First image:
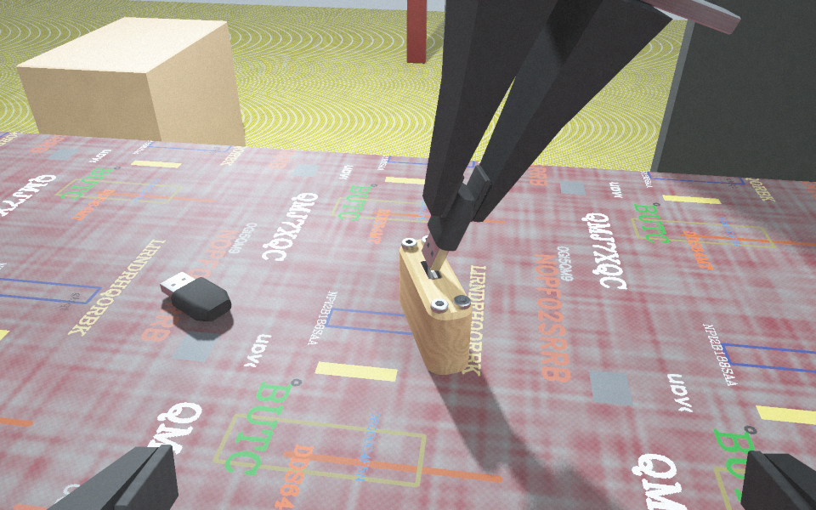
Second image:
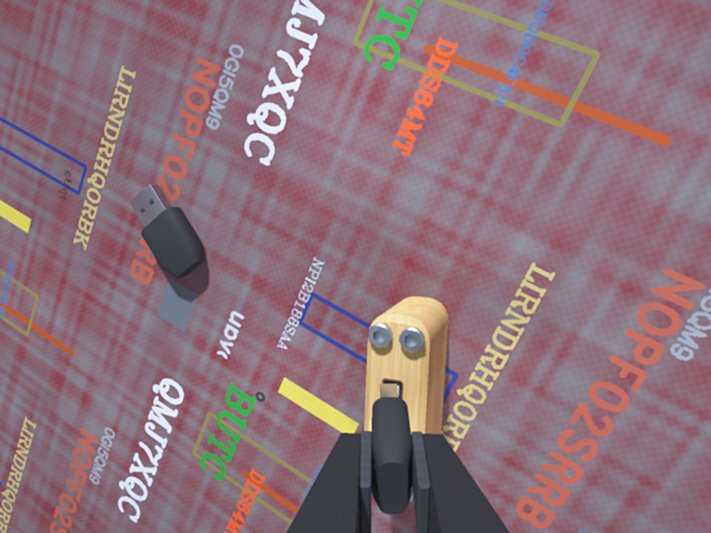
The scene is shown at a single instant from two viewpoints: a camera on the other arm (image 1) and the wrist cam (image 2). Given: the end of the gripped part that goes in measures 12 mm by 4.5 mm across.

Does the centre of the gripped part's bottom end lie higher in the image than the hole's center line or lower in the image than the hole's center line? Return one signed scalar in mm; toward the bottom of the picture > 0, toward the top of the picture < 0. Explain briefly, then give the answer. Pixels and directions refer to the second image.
Tip at (388, 403), hole at (391, 403)
Gap along the axis ≈ 3.3 mm
Pushed straight in, it lands at (391, 399)
Its miss has a component of 3.9 px toward the top of the picture
Scale that way ≈ 3.53 px/mm
Offset = 3.9 / 3.53 = 1.1 mm
Answer: -1.1
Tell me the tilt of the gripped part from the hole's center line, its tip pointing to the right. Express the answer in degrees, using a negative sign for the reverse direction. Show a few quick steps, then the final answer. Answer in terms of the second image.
Tip at (388, 403)
30 mm back along its center line: (392, 476)
If it were straight, that would be at (347, 456)
The difference has a component of 42.7 px to the right
At about 4.6 px/mm, that's 42.7 / 4.6 = 9.3 mm
Its tail end leans asin(9.3 / 30) = 18° that way, so its tip points to the left
Answer: -18
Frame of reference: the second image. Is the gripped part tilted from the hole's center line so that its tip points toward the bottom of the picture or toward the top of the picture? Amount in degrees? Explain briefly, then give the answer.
Tip at (388, 403)
30 mm back along its center line: (392, 476)
If it were straight, that would be at (347, 456)
The difference has a component of 16.7 px toward the bottom of the picture
At about 4.47 px/mm, that's 16.7 / 4.47 = 3.7 mm
Its tail end leans asin(3.7 / 30) = 7° that way, so its tip points toward the top of the picture
Answer: 7 deg up
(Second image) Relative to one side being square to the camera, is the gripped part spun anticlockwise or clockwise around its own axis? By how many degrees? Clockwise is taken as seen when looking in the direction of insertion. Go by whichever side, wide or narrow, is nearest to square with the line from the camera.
3 deg clockwise
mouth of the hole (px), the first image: (430, 269)
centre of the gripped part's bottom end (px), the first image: (430, 261)
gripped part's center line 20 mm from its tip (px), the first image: (449, 220)
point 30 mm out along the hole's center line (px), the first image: (432, 202)
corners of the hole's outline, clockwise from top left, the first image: (419, 261), (432, 259), (441, 277), (428, 279)
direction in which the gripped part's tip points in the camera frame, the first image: [-0.34, 0.77, 0.55]
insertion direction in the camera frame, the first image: [-0.01, 0.83, 0.56]
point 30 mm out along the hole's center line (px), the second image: (352, 453)
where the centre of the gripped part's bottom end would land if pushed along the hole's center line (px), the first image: (429, 267)
